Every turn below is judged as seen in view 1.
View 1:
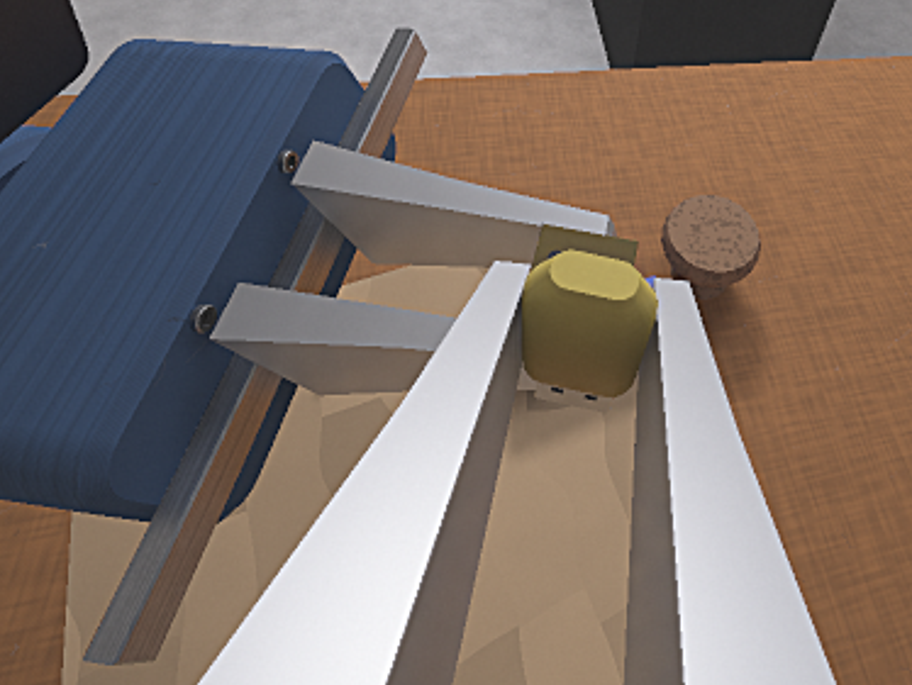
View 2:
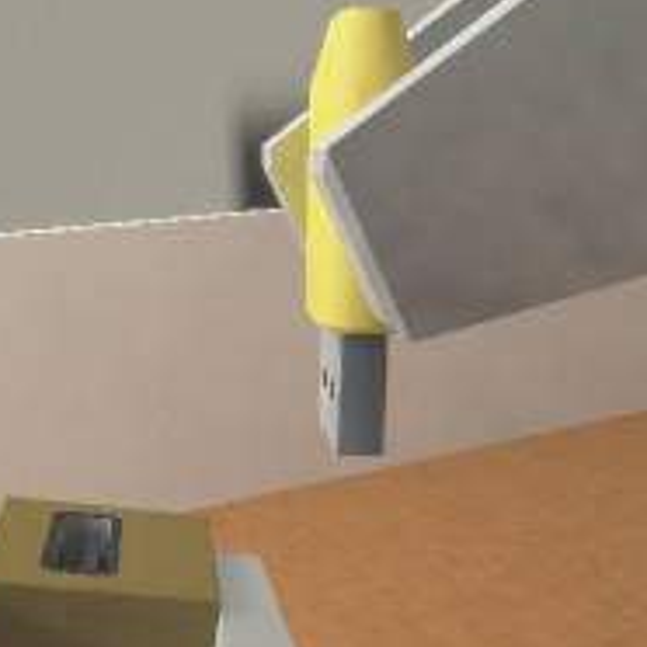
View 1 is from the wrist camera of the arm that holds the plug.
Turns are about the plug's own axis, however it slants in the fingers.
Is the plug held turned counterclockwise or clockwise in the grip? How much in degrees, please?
7 deg clockwise

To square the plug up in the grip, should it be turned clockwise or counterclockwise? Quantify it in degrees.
7 deg counterclockwise
